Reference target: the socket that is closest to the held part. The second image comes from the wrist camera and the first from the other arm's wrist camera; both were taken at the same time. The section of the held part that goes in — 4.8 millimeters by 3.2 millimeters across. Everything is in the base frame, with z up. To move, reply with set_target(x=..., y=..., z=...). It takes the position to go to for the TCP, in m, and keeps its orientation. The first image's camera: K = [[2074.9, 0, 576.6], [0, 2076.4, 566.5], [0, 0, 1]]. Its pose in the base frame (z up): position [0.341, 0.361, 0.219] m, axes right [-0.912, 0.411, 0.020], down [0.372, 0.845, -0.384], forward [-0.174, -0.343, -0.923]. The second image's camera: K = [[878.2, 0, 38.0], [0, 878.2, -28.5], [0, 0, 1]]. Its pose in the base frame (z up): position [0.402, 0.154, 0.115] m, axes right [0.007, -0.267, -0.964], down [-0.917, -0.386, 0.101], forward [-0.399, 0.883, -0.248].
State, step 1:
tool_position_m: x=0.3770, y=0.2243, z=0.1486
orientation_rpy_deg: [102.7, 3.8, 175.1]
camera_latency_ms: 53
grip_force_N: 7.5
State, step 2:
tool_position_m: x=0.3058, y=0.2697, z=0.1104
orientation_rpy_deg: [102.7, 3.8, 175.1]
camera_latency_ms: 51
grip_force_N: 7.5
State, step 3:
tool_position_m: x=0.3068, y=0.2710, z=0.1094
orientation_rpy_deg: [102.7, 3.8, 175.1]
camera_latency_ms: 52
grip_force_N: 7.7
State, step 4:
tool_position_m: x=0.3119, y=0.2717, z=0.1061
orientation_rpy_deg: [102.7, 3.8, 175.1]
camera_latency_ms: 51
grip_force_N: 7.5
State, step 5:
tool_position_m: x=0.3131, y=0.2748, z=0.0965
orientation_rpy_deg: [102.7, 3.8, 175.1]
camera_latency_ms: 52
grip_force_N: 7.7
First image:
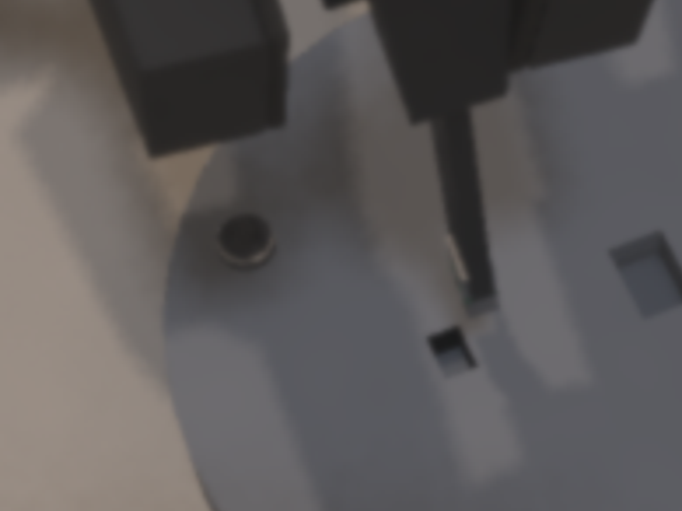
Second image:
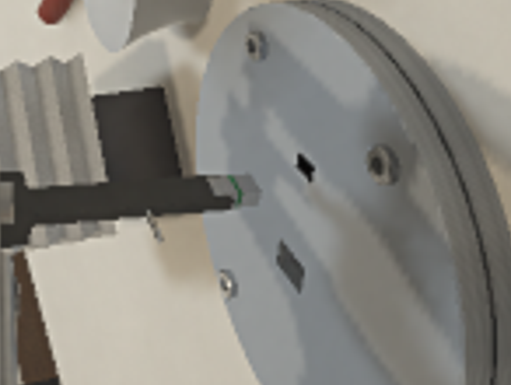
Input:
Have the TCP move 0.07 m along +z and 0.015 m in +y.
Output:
set_target(x=0.3131, y=0.2898, z=0.1665)
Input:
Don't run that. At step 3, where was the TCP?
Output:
x=0.3068, y=0.2710, z=0.1094
